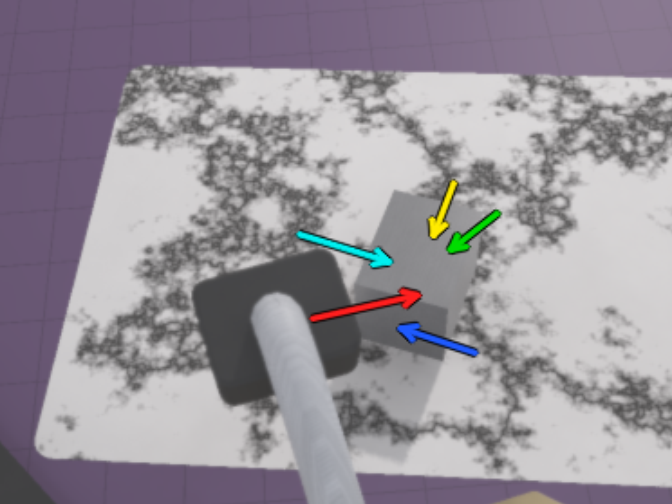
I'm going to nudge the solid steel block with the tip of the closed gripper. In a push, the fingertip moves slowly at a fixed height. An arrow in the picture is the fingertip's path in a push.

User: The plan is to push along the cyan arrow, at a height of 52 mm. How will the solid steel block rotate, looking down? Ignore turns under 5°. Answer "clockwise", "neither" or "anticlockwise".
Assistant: anticlockwise
